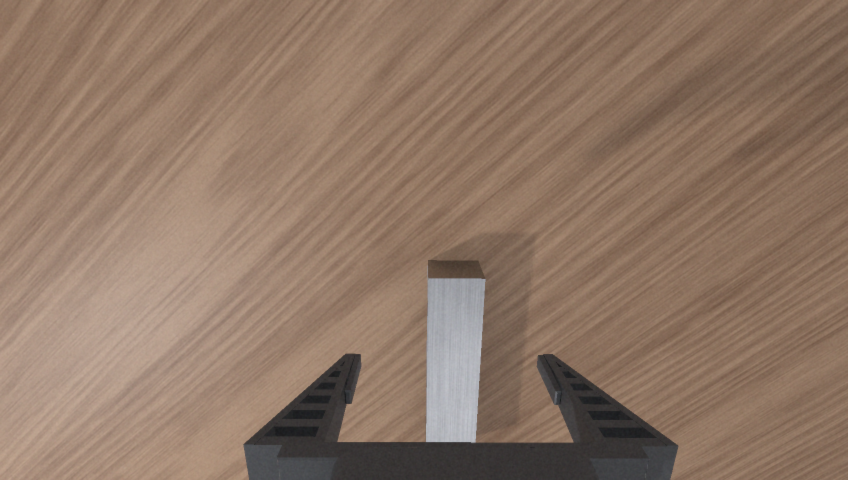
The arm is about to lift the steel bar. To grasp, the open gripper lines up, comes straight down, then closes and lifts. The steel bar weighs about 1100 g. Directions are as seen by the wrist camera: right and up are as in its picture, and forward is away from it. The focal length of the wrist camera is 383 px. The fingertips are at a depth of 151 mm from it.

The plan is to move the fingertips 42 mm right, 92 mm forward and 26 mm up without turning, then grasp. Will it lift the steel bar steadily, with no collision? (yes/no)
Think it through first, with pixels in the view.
Open fingertips: (452, 272) and (561, 273)
Their height above the table: 8 mm
Way in: a finger hits the steel bar at (451, 291).
Answer: no

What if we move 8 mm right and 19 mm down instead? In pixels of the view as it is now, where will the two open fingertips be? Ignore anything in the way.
(380, 407) and (556, 408)

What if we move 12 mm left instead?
(329, 359) and (505, 360)

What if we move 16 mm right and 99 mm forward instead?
(410, 312) and (516, 312)
